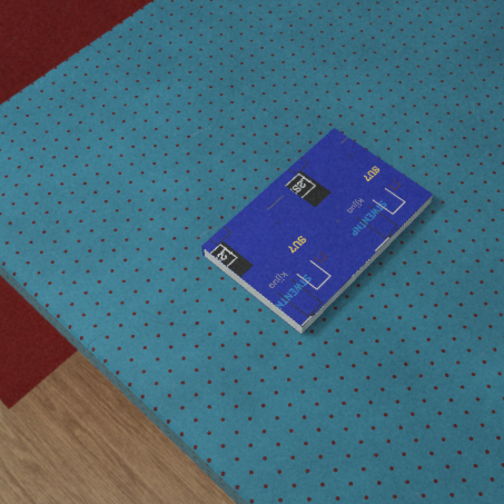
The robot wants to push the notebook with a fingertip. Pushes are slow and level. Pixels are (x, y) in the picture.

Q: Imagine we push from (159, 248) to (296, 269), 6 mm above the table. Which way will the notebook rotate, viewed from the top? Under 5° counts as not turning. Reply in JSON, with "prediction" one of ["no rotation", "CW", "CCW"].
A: {"prediction": "CCW"}
